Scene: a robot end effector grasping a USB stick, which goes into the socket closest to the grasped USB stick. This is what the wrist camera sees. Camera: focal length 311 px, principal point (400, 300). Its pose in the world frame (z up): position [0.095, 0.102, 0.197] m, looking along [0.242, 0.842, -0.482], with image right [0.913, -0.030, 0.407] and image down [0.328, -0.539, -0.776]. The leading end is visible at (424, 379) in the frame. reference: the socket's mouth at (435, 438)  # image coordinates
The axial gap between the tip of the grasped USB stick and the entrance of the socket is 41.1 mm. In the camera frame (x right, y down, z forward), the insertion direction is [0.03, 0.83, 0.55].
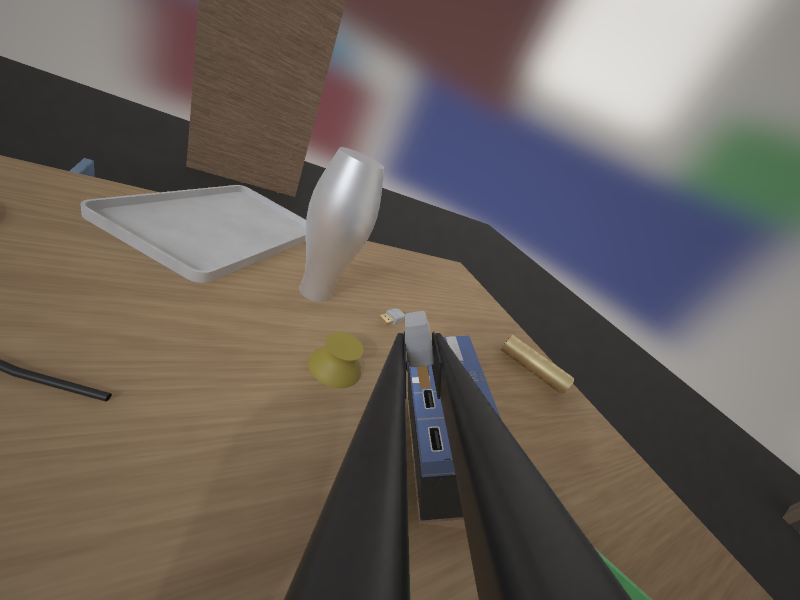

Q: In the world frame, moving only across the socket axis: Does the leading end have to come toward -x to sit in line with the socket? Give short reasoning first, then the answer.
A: Move to the right ≈ 5.9 mm, along [0.89, -0.14, 0.43]
Move further from the camera ≈ -1.1 mm, along [0.12, 0.99, 0.08]
x: 5.9 × 0.89 + -1.1 × 0.12 = 5.1 mm
Answer: No
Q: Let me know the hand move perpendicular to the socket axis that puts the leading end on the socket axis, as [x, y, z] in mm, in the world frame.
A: [5.2, -1.9, 2.5]
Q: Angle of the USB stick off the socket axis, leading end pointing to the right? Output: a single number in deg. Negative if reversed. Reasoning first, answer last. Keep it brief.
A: Leading end at (424, 379)
30 mm back along its center line: (415, 318)
If it were straight, that would be at (426, 325)
The difference has a component of 11.4 px to the left
At about 2.55 px/mm, that's 11.4 / 2.55 = 4.5 mm
Its back end leans asin(4.5 / 30) = 9° that way, so its leading end points to the right
Answer: 9
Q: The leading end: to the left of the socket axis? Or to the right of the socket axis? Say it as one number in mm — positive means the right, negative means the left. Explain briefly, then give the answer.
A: Leading end at (424, 379), socket at (435, 438)
Gap along the axis ≈ 41.1 mm
Pushed straight in, it lands at (423, 435)
Its miss has a component of 11.8 px to the left
Scale that way ≈ 1.99 px/mm
Offset = 11.8 / 1.99 = 5.9 mm
Answer: -5.9
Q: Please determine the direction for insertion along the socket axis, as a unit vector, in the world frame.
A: [0.43, 0.01, -0.90]
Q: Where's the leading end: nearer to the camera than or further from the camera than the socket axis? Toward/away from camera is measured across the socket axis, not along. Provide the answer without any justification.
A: Further
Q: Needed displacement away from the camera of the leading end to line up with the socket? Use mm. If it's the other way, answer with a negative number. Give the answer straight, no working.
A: -1.1
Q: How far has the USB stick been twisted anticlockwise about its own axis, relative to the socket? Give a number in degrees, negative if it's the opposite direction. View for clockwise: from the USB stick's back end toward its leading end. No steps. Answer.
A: -3
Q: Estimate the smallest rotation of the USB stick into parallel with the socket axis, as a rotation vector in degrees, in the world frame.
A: [10, 7, 5]
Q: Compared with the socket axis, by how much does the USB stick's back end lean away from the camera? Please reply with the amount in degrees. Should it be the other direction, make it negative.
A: 10
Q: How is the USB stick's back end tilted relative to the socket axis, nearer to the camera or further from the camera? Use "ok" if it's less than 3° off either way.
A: Further
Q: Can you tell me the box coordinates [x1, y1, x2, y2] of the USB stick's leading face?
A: [419, 371, 431, 389]
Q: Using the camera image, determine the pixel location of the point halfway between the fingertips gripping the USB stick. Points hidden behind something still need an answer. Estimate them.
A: (418, 347)
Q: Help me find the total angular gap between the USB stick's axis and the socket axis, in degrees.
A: 13°
